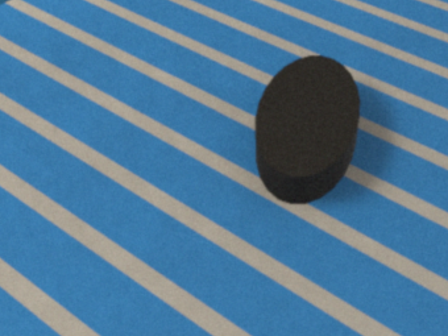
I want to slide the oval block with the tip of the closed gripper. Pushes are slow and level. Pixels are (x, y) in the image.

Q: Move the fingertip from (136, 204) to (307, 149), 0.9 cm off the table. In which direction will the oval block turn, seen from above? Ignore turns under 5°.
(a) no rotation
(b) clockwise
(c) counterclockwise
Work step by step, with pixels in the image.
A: In the image, it goes mostly right.
The center of mass is at (307, 123).
The push's line passes below the center of mass.
Pushing right, below the center of mass, turns it counterclockwise.
Answer: c
